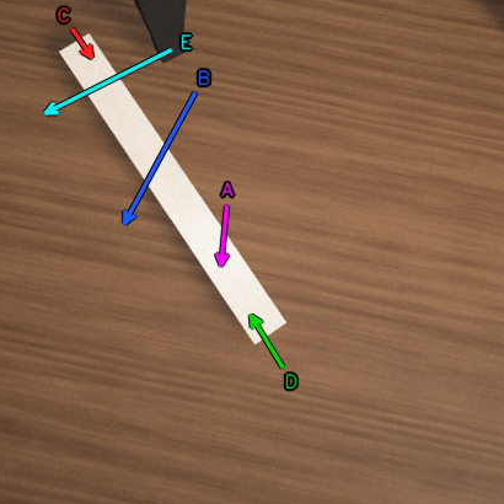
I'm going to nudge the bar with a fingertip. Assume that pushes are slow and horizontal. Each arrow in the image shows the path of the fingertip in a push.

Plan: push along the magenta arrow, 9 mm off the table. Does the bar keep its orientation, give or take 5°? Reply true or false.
false
